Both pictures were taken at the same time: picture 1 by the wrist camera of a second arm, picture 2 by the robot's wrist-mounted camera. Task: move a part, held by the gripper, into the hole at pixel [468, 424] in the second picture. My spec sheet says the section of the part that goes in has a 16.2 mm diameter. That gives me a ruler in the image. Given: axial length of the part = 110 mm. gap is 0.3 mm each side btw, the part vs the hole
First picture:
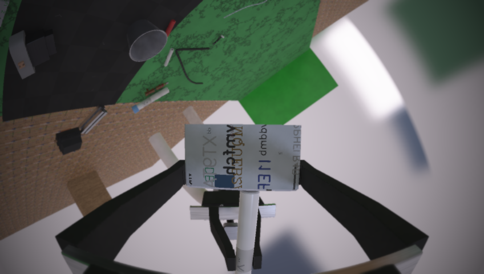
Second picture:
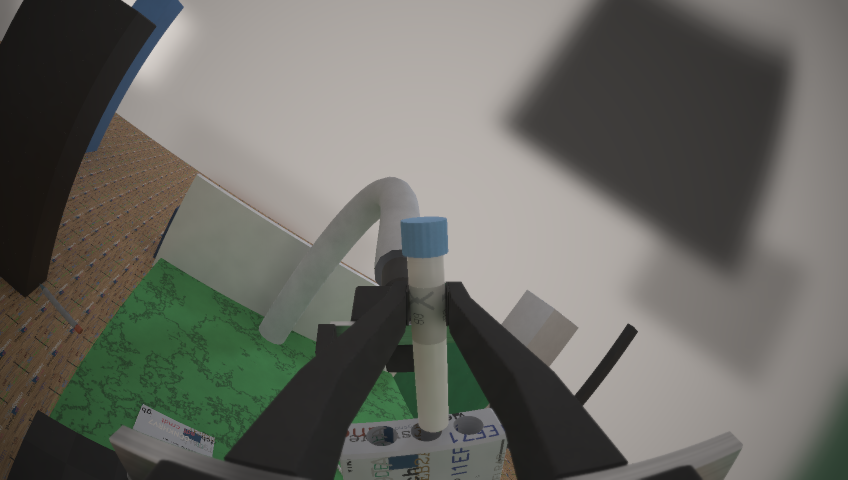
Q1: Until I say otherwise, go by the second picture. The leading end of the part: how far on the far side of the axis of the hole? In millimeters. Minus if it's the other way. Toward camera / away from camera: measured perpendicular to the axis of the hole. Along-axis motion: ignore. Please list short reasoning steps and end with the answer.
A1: The second picture: tip at (433, 423), hole at (468, 424)
The first picture: tip at (249, 189), hole at (273, 186)
Let g be the gap along the axis, d the offset away from the second picture's camera, and s the offset to the right in the second picture
s ≈ -19.0 mm
In the second picture it looks -0.9 mm out along the axis: 0.76 g + 0.65 d + 0.04 s = -0.9
In the first picture it looks 3.6 mm out along the axis: 0.96 g + 0.27 d - 0.11 s = 3.6
Solving: g = 2.4 mm, d = -3.1 mm
=> -3.1
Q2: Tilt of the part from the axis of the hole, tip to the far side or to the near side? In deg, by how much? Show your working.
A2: If it were straight, the part would be seen about 49° from end-on
It's seen about 49° from end-on
Its back end leans 49 - 49 = 0°
=> 0°
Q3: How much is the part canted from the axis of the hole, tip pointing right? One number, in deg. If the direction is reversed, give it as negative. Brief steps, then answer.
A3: Tip at (433, 423)
50 mm back along its center line: (429, 345)
If it were straight, that would be at (435, 345)
The difference has a component of 5.6 px left
At about 2.09 px/mm, that's 5.6 / 2.09 = 2.7 mm
Its back end leans asin(2.7 / 50) = 3° that way, so its tip points right
=> 3
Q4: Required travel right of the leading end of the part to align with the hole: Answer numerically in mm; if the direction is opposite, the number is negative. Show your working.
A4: Tip at (433, 423), hole at (468, 424)
Gap along the axis ≈ 2.5 mm
Pushed straight in, it lands at (433, 427)
Its miss has a component of 34.7 px left
Scale that way ≈ 1.83 px/mm
Offset = 34.7 / 1.83 = 19.0 mm
=> 19.0
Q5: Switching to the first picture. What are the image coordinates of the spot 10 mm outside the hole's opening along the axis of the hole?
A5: (272, 197)
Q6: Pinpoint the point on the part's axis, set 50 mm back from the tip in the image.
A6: (245, 241)
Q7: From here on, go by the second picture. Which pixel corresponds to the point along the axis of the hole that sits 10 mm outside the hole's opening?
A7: (469, 411)
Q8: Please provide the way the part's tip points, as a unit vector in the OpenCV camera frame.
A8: [0.05, 0.98, 0.19]
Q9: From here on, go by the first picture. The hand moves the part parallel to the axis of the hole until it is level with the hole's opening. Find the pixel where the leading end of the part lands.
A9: (250, 187)
